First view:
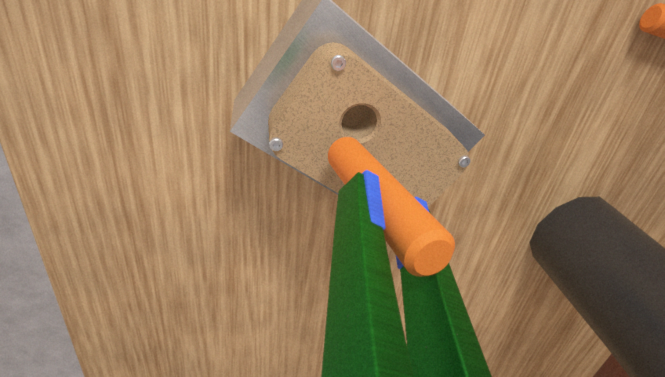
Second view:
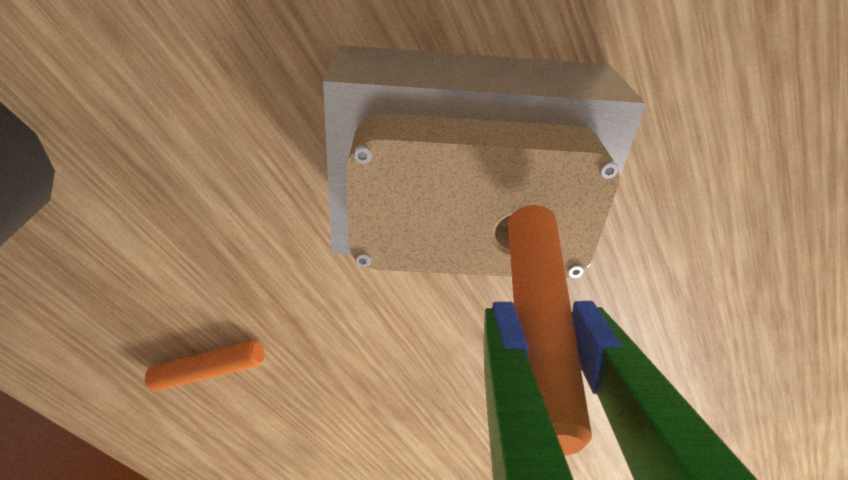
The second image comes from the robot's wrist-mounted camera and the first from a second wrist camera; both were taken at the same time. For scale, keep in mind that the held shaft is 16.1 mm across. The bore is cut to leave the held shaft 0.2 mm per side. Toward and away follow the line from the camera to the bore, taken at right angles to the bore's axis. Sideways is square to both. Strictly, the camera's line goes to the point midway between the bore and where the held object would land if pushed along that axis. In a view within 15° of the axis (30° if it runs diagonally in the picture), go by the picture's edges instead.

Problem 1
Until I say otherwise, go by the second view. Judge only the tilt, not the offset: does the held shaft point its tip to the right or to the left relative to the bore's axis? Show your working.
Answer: Tip at (531, 218)
50 mm back along its center line: (546, 343)
If it were straight, that would be at (565, 325)
The difference has a component of 23.0 px to the left
At about 3.79 px/mm, that's 23.0 / 3.79 = 6.1 mm
Its tail end leans asin(6.1 / 50) = 7° that way, so its tip points to the right
Answer: Right

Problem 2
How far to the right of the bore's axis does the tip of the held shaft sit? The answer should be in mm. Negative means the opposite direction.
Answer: 6.2

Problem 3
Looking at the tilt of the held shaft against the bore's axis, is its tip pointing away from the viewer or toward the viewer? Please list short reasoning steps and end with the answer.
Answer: Tip at (531, 218)
50 mm back along its center line: (546, 343)
If it were straight, that would be at (565, 325)
The difference has a component of 14.9 px away from the viewer
At about 2.5 px/mm, that's 14.9 / 2.5 = 6.0 mm
Its tail end leans asin(6.0 / 50) = 7° that way, so its tip points toward the viewer
Answer: Toward

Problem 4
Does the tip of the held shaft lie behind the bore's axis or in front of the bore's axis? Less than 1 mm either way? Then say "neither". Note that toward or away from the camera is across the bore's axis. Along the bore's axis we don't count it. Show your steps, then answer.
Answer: The second view: tip at (531, 218), bore at (517, 234)
The first view: tip at (343, 152), bore at (360, 123)
Let g be the gap along the axis, d the offset away from the second view's camera, and s the offset to the right in the second view
s ≈ 6.2 mm
In the second view it looks -4.1 mm out along the axis: 0.61 g + 0.79 d - 0.02 s = -4.1
In the first view it looks 7.7 mm out along the axis: 0.46 g - 0.66 d - 0.6 s = 7.7
Solving: g = 8.4 mm, d = -11.5 mm
Answer: In front

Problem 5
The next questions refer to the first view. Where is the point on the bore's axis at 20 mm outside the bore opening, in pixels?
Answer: (370, 143)

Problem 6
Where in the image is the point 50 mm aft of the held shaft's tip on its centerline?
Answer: (391, 208)

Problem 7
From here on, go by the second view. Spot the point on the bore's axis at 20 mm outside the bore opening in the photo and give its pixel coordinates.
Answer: (526, 269)

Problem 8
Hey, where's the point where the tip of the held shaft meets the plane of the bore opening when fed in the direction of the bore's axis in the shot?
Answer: (527, 205)

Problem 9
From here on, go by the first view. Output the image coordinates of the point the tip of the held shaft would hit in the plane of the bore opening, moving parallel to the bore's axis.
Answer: (340, 143)
